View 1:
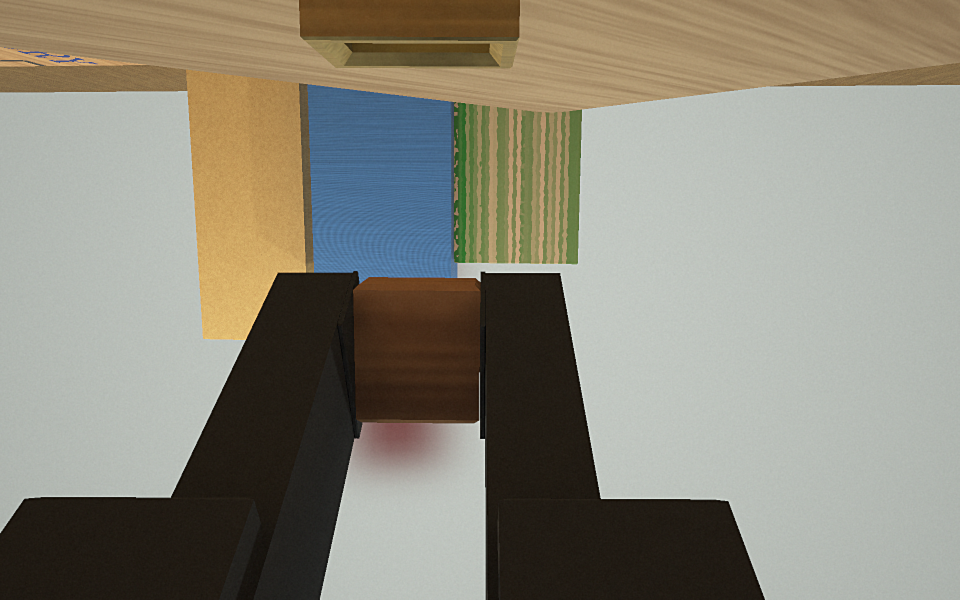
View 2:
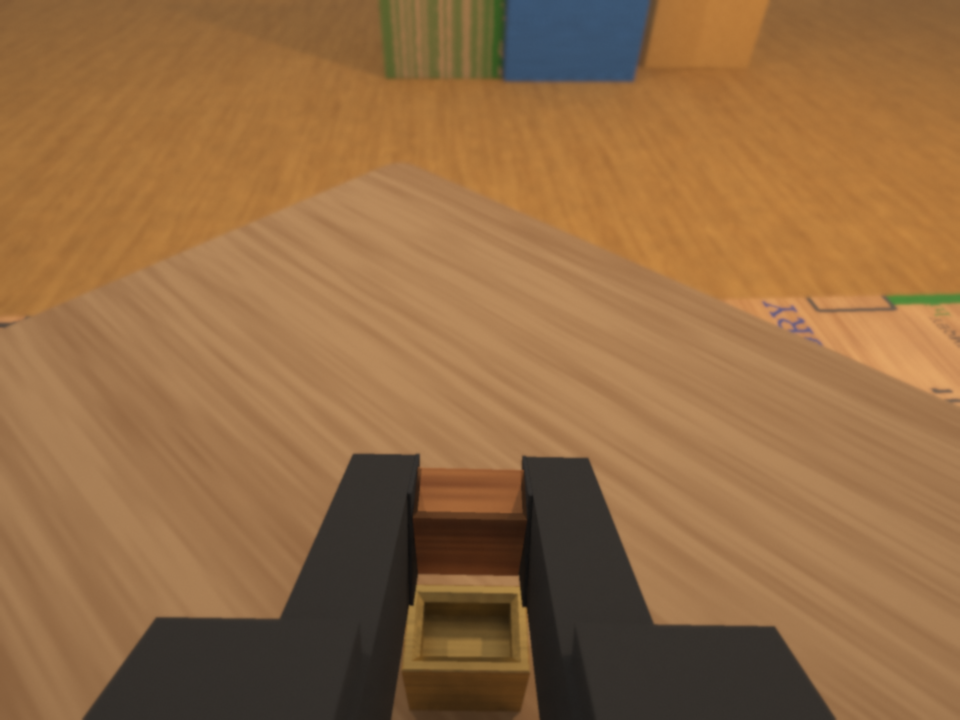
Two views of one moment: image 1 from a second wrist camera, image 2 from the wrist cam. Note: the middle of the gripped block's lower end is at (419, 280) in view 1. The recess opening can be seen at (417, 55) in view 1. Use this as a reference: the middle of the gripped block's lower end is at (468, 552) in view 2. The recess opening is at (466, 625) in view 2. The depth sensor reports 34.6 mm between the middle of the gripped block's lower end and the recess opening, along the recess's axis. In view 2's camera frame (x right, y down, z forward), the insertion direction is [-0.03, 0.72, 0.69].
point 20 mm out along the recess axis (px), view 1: (418, 189)
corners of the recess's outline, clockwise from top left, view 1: (335, 45), (490, 46), (489, 64), (352, 63)
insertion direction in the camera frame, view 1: [0.00, -0.99, -0.16]
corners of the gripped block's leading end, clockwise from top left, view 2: (426, 532), (511, 534), (513, 574), (423, 572)
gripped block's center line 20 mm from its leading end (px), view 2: (470, 497)
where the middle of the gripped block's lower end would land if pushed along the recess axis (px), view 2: (467, 621)
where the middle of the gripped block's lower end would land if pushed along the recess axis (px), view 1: (417, 57)
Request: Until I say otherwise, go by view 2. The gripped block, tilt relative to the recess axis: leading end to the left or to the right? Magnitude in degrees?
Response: 0°
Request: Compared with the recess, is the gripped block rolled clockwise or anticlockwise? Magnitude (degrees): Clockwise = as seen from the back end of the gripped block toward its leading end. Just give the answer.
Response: 0°
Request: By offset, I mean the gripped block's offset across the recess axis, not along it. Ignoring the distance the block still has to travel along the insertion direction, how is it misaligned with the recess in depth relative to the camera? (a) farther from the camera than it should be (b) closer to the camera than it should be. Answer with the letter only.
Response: a
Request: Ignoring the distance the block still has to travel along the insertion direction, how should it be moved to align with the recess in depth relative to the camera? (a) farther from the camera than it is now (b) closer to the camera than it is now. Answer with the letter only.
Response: b
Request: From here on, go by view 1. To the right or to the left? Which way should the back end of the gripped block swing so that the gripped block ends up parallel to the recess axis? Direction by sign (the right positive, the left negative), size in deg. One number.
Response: 0
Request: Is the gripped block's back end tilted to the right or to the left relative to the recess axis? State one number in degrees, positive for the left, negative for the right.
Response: 0
